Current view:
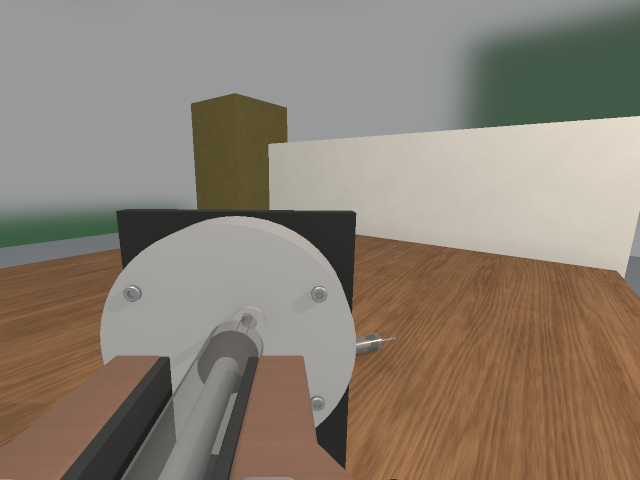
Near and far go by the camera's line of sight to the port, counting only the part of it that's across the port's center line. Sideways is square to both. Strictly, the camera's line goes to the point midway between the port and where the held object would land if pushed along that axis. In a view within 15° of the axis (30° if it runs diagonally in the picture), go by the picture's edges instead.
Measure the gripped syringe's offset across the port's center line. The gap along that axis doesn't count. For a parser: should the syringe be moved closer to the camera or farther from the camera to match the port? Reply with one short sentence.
It should be moved farther from the camera.
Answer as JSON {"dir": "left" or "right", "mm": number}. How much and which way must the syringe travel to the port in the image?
{"dir": "right", "mm": 1}
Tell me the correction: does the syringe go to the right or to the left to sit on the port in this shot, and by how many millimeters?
To the right, 1 millimeter
